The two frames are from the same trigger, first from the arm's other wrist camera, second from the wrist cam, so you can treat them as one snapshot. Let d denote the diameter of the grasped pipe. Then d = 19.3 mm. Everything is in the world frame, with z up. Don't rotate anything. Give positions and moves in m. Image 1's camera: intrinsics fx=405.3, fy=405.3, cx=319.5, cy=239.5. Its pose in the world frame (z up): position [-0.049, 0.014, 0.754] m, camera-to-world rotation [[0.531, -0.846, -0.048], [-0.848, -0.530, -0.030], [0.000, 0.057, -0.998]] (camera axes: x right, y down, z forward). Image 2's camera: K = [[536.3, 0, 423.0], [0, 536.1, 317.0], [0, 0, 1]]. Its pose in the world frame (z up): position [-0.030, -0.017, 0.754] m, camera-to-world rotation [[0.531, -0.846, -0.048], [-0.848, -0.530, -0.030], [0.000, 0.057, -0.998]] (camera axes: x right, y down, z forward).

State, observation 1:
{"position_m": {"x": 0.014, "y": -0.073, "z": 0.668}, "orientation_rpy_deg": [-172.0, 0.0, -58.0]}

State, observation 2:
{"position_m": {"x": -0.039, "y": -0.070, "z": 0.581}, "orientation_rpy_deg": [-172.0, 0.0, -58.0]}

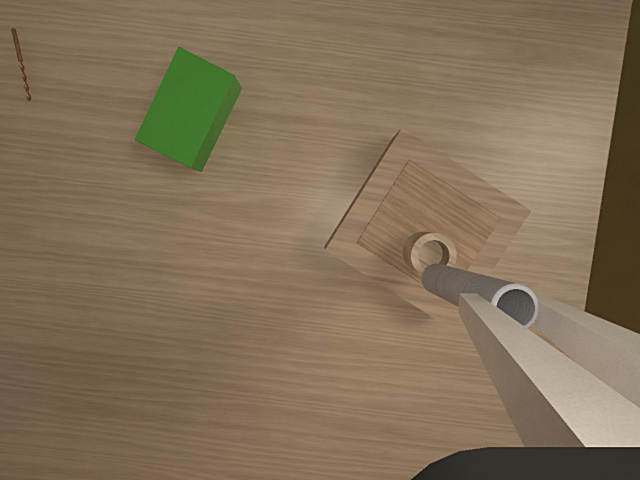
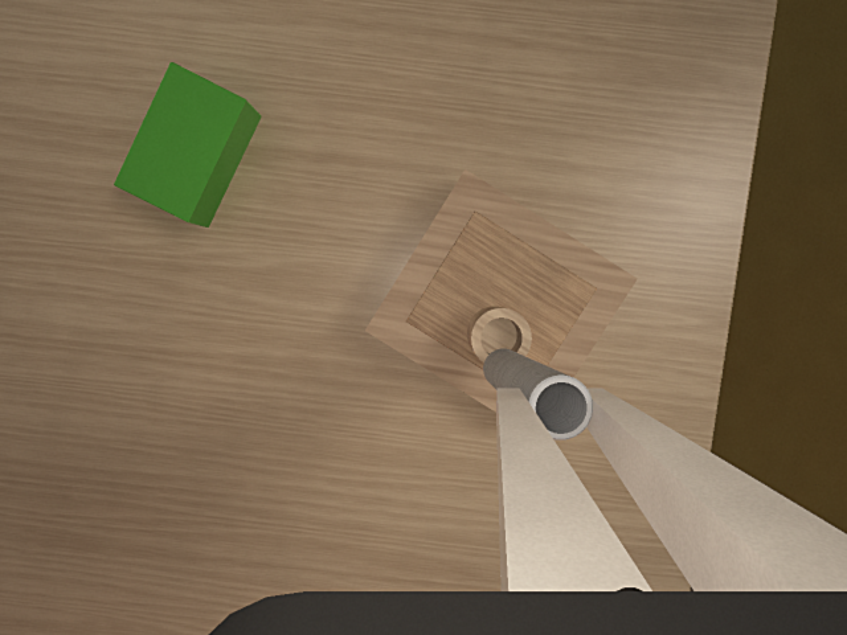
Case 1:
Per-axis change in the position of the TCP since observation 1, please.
{"x": -0.053, "y": 0.003, "z": -0.087}
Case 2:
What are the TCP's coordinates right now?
{"x": -0.039, "y": -0.070, "z": 0.581}
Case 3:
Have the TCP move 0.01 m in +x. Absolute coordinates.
{"x": -0.029, "y": -0.070, "z": 0.581}
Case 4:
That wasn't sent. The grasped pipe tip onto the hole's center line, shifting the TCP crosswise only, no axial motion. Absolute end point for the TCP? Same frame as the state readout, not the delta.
{"x": -0.027, "y": -0.063, "z": 0.581}
